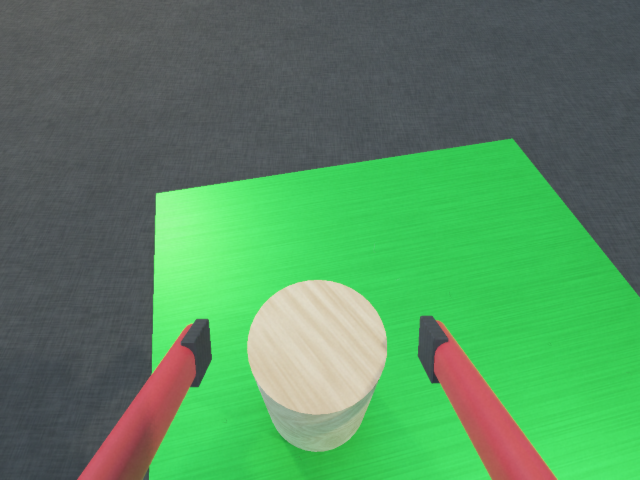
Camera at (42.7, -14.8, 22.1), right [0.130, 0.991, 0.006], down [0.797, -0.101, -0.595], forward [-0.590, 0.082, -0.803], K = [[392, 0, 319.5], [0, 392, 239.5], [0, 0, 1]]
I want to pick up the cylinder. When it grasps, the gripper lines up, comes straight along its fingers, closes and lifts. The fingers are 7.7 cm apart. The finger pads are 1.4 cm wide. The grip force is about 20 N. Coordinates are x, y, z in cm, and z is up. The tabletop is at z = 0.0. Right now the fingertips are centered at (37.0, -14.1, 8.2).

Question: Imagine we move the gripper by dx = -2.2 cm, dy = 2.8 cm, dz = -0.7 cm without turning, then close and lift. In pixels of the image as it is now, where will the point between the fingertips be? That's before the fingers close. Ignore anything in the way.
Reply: (375, 288)

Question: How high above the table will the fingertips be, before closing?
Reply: 7.5 cm

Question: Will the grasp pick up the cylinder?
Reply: No.
